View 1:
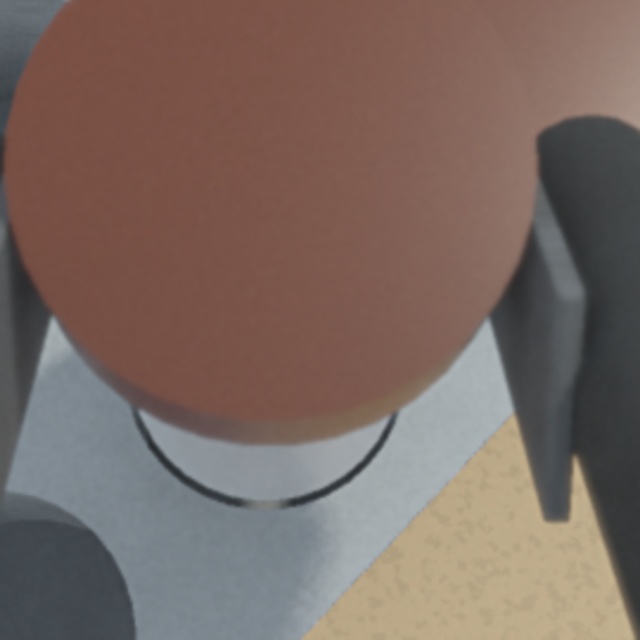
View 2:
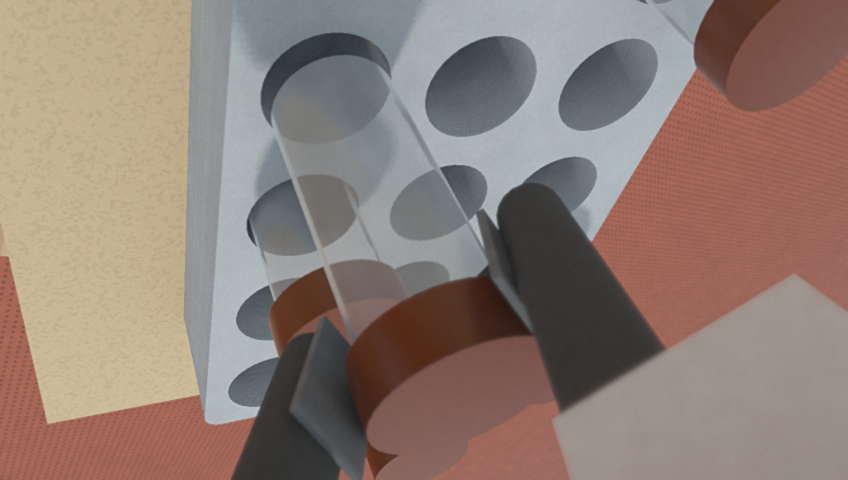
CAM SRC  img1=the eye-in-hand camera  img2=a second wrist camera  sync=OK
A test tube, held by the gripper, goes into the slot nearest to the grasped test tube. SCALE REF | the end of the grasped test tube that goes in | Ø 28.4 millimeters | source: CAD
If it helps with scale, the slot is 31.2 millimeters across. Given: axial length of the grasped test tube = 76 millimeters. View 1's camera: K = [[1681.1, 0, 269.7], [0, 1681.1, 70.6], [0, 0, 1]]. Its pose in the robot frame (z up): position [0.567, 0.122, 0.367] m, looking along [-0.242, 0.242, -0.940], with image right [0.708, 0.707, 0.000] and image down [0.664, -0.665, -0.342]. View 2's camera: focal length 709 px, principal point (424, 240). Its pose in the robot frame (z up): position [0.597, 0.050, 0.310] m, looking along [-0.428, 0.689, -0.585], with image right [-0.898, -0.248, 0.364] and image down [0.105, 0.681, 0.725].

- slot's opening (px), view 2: (327, 91)
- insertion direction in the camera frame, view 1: [0.00, 0.34, 0.94]
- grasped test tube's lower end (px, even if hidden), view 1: (265, 364)
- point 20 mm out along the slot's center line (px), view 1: (264, 329)
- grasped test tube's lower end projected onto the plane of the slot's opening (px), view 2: (324, 89)
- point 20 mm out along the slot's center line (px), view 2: (354, 148)
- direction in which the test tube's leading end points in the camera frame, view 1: [-0.01, 0.34, 0.94]
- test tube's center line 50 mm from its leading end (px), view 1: (268, 251)

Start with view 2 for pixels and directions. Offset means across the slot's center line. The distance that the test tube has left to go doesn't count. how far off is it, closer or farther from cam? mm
closer, 1.1 mm

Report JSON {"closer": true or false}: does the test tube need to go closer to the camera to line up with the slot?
{"closer": false}
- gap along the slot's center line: 6.6 mm
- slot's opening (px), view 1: (265, 365)
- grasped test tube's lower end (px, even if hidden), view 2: (333, 106)

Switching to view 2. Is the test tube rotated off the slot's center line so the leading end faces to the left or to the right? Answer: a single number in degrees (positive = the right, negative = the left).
0

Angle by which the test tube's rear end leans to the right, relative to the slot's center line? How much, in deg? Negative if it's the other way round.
0
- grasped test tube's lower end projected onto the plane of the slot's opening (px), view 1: (265, 375)
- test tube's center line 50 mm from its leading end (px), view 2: (410, 275)
